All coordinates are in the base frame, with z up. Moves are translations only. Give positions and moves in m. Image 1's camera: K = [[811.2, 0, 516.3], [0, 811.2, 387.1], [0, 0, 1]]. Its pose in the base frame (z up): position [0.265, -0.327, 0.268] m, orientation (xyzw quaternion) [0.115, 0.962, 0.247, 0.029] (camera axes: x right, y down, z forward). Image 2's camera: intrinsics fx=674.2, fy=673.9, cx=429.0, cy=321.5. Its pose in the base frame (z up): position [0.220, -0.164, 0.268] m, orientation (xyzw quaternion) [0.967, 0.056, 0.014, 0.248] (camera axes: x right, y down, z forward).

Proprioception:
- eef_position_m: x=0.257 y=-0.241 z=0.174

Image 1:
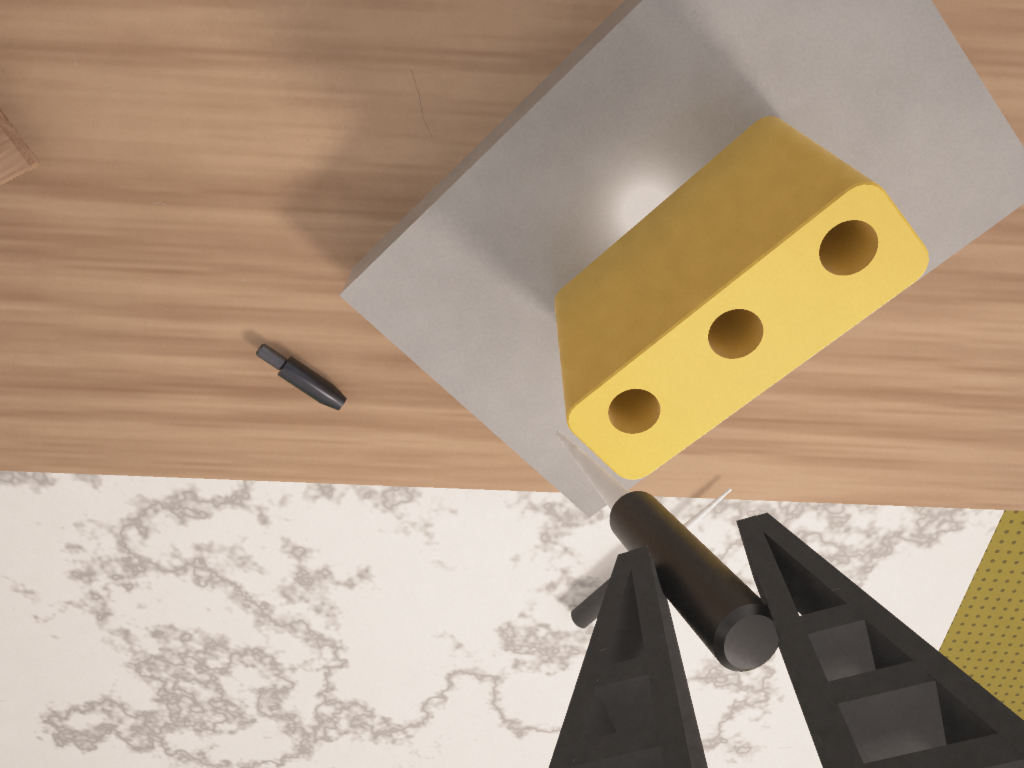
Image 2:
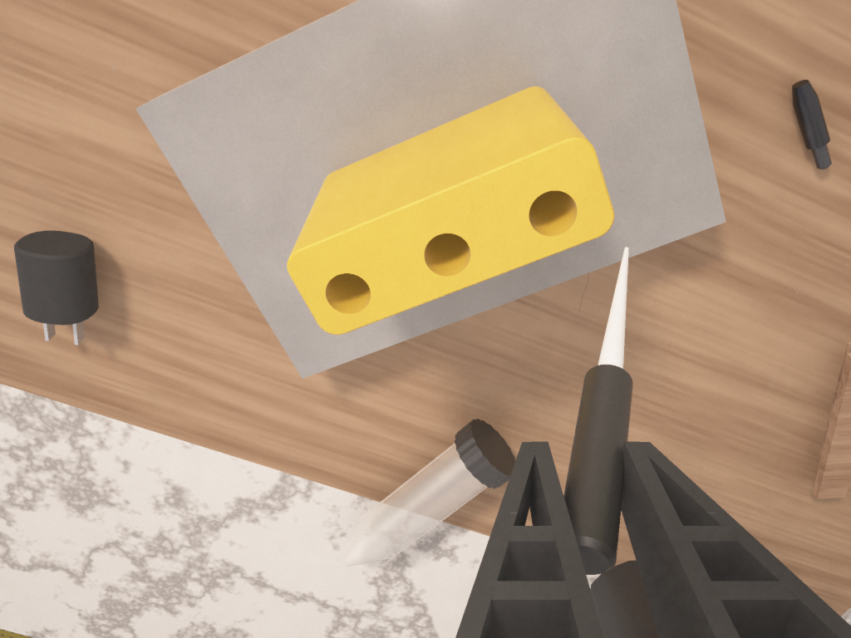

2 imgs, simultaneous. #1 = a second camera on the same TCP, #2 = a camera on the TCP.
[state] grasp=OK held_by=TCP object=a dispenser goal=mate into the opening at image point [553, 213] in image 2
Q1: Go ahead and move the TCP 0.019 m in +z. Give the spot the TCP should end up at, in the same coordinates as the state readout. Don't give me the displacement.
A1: x=0.257 y=-0.241 z=0.193
